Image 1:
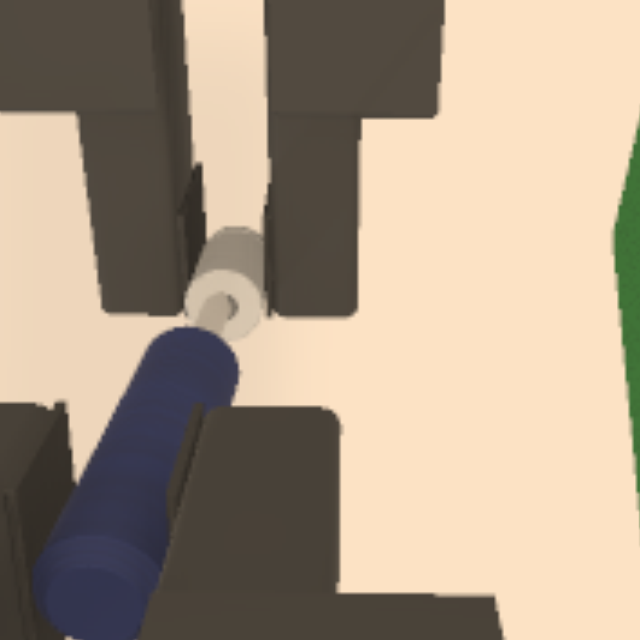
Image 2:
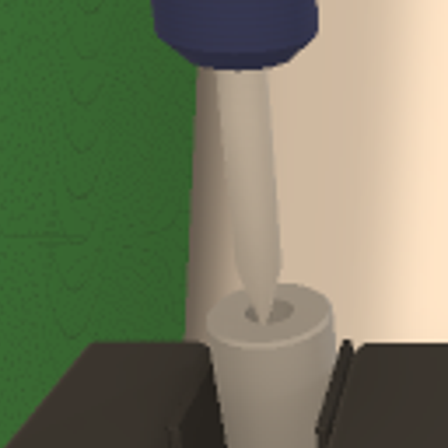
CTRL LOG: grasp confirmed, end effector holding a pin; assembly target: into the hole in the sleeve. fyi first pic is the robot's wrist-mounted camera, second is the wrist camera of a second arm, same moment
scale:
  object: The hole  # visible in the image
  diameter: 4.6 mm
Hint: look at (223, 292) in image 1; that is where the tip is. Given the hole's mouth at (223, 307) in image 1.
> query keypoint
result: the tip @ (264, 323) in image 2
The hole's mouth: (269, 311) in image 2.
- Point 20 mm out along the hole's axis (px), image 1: (207, 361)
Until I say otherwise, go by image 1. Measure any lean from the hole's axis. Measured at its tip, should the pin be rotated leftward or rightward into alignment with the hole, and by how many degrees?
Leftward, 2°
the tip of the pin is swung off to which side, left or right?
right
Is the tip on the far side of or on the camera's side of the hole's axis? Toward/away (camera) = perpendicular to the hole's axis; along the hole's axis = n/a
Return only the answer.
Camera's side
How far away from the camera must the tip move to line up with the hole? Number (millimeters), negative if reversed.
+2
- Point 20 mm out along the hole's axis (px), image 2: (243, 114)
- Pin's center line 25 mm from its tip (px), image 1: (195, 361)
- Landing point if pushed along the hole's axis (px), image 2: (264, 324)
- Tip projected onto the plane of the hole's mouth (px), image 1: (223, 292)
